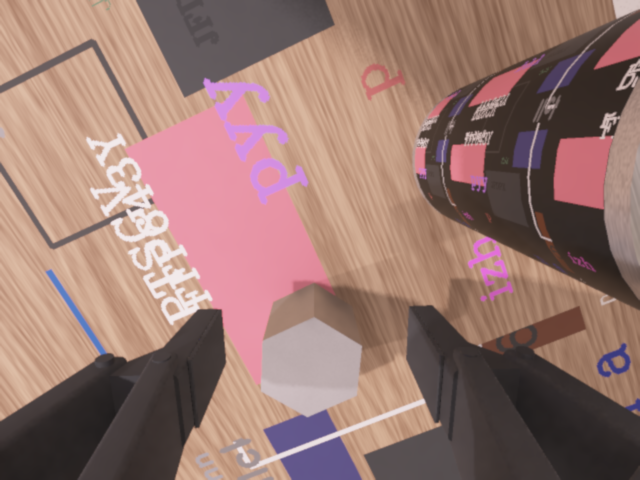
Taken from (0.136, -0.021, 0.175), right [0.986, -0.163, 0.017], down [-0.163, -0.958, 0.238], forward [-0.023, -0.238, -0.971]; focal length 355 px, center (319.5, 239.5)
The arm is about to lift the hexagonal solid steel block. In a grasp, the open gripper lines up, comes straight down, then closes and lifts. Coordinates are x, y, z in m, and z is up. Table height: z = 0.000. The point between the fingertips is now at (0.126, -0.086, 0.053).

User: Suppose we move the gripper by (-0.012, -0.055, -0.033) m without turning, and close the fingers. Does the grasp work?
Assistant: No.

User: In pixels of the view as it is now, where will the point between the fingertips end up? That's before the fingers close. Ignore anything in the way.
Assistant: (311, 403)

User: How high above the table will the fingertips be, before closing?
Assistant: 0.021 m

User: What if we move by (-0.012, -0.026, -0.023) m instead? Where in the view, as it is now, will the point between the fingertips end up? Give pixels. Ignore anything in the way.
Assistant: (299, 363)

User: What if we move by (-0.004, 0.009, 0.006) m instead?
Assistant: (302, 321)

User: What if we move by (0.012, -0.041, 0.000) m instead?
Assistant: (362, 420)

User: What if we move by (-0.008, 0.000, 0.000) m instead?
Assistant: (295, 337)

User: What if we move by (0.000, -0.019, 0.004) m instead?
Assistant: (324, 383)

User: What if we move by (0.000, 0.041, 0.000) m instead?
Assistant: (296, 228)

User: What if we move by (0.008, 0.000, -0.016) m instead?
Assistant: (333, 312)
